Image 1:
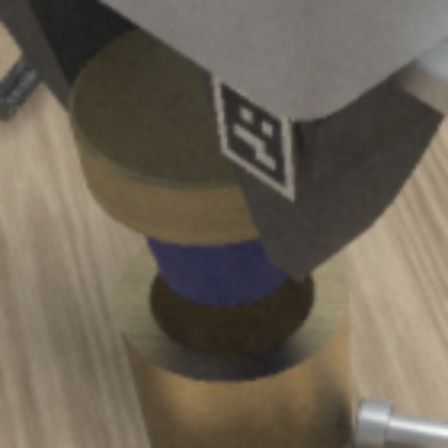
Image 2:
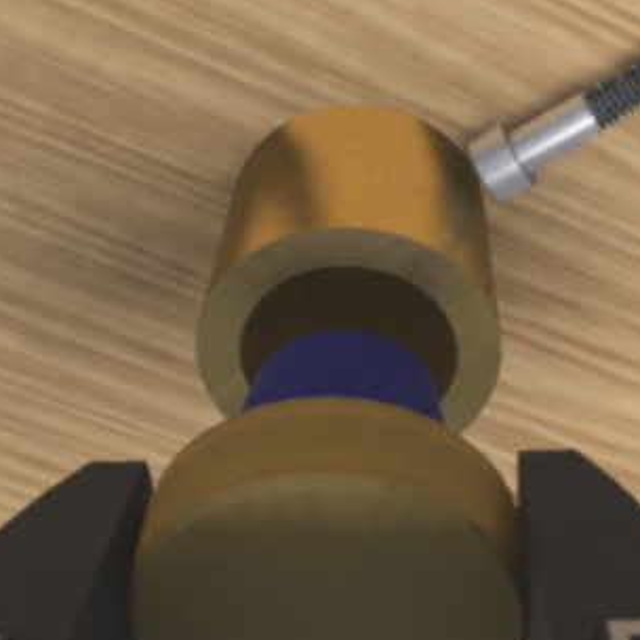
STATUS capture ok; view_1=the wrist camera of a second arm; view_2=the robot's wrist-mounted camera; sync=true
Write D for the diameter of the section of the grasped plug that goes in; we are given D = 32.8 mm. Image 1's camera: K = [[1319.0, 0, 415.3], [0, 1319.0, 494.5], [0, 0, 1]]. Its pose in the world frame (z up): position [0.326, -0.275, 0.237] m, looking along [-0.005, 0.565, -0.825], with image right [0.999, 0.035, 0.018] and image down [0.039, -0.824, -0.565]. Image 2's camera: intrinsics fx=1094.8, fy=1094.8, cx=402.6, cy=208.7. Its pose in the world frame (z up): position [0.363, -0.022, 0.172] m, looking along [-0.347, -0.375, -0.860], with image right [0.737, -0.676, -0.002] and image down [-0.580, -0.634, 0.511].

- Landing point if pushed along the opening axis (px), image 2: [347, 357]
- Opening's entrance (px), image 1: [232, 293]
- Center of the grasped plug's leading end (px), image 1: [226, 254]
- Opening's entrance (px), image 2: [348, 357]
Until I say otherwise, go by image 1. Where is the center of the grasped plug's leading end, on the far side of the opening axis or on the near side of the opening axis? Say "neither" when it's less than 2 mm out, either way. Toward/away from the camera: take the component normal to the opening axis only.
neither
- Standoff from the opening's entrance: 11 mm
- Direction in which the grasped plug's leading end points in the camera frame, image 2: [0.00, -0.51, 0.86]
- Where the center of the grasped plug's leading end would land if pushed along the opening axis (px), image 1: [232, 292]
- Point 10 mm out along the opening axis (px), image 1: [227, 257]
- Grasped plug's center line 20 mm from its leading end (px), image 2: [336, 508]
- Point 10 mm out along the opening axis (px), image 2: [345, 400]
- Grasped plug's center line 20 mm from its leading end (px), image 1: [215, 175]
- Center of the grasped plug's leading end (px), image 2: [344, 404]
